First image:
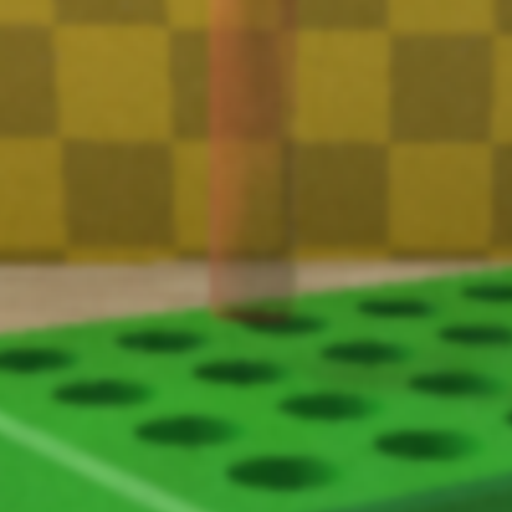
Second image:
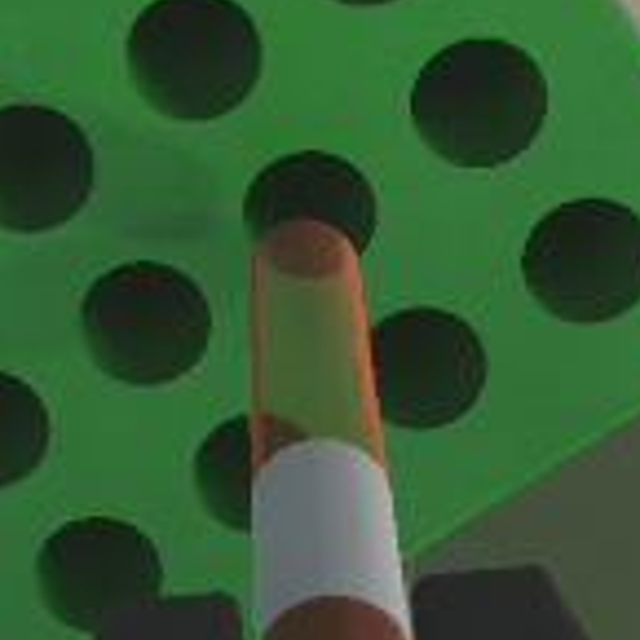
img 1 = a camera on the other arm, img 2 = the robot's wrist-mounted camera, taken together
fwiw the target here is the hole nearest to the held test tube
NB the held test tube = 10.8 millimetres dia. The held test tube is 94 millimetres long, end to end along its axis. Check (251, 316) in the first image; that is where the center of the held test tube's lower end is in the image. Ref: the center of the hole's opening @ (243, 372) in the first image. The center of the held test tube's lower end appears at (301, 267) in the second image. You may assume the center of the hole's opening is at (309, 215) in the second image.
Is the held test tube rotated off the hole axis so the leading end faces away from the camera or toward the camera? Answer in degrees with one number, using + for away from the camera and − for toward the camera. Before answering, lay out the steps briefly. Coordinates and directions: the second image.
Leading end at (301, 267)
50 mm back along its center line: (322, 520)
If it were straight, that would be at (338, 488)
The difference has a component of 29.7 px away from the camera
At about 11.82 px/mm, that's 29.7 / 11.82 = 2.5 mm
Its tail end leans asin(2.5 / 50) = 3° that way, so its leading end points toward the camera
So: -3
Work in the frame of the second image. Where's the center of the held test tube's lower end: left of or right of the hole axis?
Left
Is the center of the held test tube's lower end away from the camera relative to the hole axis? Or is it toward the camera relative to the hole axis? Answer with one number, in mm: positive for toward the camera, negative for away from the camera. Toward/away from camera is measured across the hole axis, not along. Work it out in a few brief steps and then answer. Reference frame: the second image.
The second image: leading end at (301, 267), hole at (309, 215)
The first image: leading end at (251, 316), hole at (243, 372)
Let g be the gap along the axis, d the offset away from the second image's camera, and s the offset to the right in the second image
s ≈ -1.7 mm
In the second image it looks 4.8 mm out along the axis: 0.33 g + 0.95 d + 0.01 s = 4.8
In the first image it looks 7.2 mm out along the axis: 0.97 g + 0.25 d - 0.03 s = 7.2
Solving: g = 6.7 mm, d = 2.8 mm
So: -2.8
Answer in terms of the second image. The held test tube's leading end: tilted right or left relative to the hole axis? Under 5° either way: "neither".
neither
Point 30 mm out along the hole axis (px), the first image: (237, 138)
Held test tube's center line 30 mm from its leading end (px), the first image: (252, 80)
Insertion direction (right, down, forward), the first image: [-0.05, 0.92, 0.38]
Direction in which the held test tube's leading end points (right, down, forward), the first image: [-0.06, 0.94, 0.33]
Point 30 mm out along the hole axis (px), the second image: (330, 325)
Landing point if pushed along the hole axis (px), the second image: (297, 244)
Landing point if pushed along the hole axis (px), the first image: (253, 366)
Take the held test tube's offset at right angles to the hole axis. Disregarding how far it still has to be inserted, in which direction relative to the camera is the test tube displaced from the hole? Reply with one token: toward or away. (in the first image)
away
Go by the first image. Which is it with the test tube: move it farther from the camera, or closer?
Move it closer to the camera, 3.0 mm.
